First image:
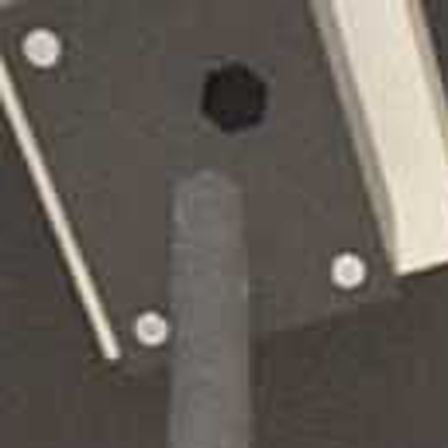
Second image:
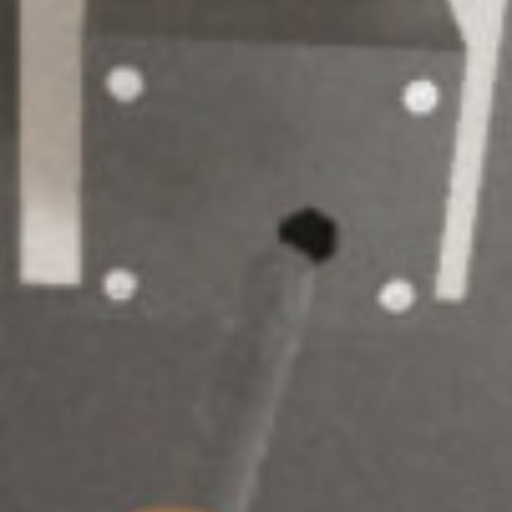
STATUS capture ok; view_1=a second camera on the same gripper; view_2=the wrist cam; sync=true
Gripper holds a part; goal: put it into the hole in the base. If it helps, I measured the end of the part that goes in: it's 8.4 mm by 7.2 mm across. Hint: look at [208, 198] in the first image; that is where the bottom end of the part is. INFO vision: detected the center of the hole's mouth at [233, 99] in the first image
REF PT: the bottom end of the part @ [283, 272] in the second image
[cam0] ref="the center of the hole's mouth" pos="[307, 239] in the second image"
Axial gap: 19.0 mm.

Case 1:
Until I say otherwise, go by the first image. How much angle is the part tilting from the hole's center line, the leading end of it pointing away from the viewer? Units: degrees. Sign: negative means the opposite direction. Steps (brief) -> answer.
Leading end at [208, 198]
30 mm back along its center line: [209, 350]
If it were straight, that would be at [194, 302]
The difference has a component of 47.2 px away from the viewer
At about 8.99 px/mm, that's 47.2 / 8.99 = 5.3 mm
Its tail end leans asin(5.3 / 30) = 10° that way, so its leading end points toward the viewer
Final answer: -10

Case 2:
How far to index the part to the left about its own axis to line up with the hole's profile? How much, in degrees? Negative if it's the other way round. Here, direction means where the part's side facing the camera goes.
-4

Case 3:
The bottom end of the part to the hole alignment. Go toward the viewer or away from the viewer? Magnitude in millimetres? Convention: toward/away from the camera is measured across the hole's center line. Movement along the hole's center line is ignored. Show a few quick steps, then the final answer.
The first image: leading end at [208, 198], hole at [233, 99]
The second image: leading end at [283, 272], hole at [307, 239]
Let g be the gap along the axis, d the offset away from the first image's camera, and s the offset to the right in the first image
s ≈ -1.4 mm
In the first image it looks 11.2 mm out along the axis: 0.3 g + 0.95 d + 0.01 s = 11.2
In the second image it looks 3.4 mm out along the axis: 0.41 g - 0.58 d + 0.7 s = 3.4
Solving: g = 18.9 mm, d = 5.8 mm
Final answer: toward, 5.8 mm

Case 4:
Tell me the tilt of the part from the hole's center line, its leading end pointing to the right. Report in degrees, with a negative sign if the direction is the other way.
-4

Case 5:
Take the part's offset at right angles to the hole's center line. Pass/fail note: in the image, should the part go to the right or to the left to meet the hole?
To the right

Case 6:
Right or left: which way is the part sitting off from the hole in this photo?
left
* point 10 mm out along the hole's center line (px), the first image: [230, 126]
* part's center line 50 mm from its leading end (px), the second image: [216, 468]
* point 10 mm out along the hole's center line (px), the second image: [312, 271]
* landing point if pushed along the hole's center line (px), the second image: [275, 209]
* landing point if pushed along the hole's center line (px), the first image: [216, 143]
